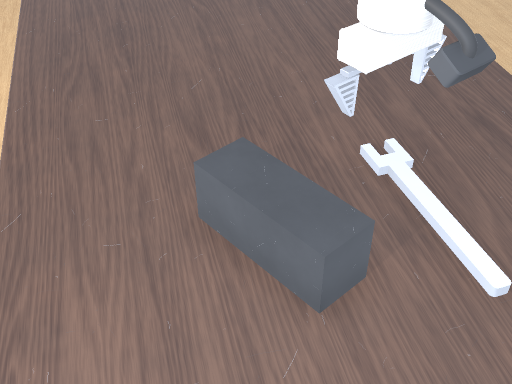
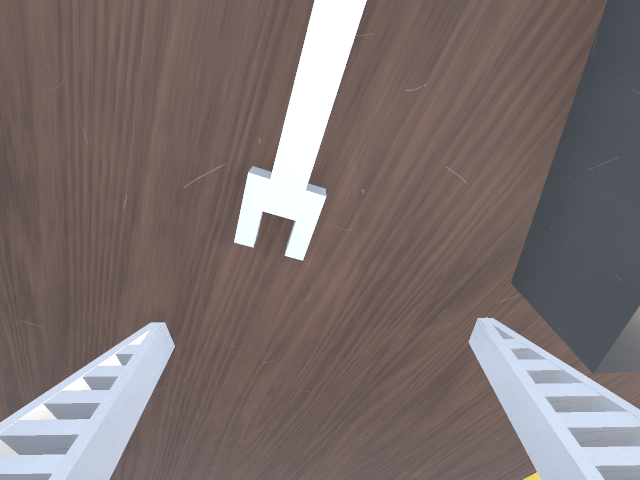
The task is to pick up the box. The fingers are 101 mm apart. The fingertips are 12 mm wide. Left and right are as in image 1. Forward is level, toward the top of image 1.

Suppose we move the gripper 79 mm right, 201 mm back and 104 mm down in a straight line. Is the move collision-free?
No.
